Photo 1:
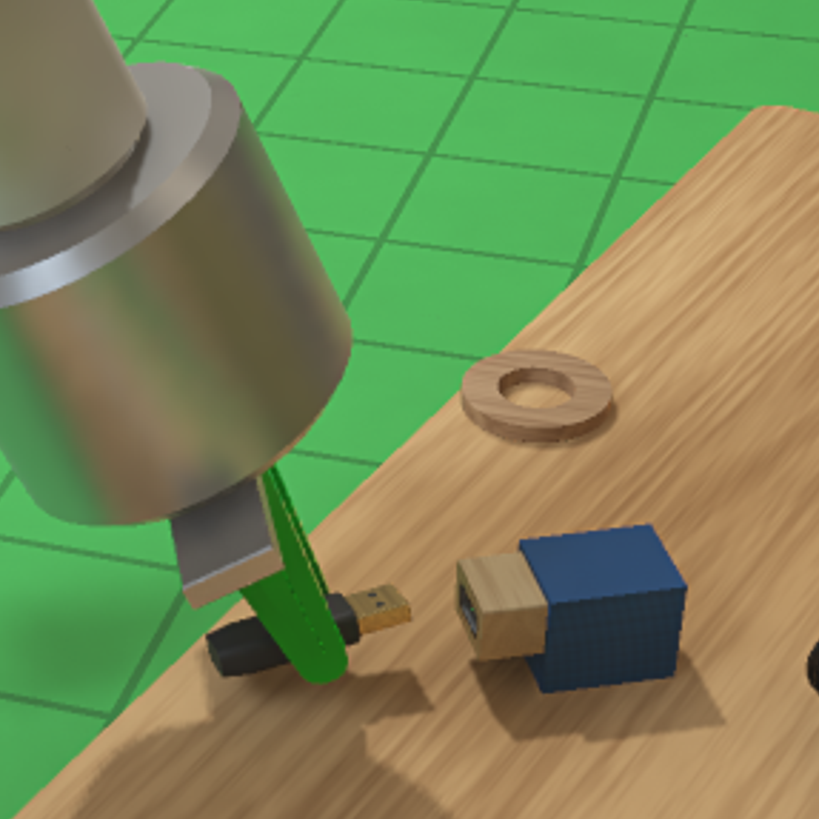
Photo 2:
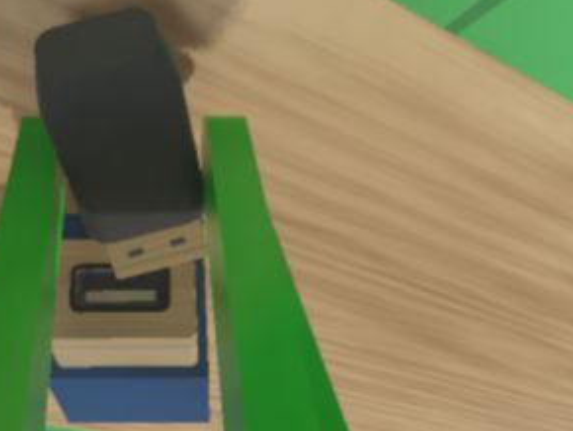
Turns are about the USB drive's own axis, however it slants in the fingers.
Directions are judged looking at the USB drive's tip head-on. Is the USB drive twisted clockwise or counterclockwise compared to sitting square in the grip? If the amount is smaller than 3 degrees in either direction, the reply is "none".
clockwise
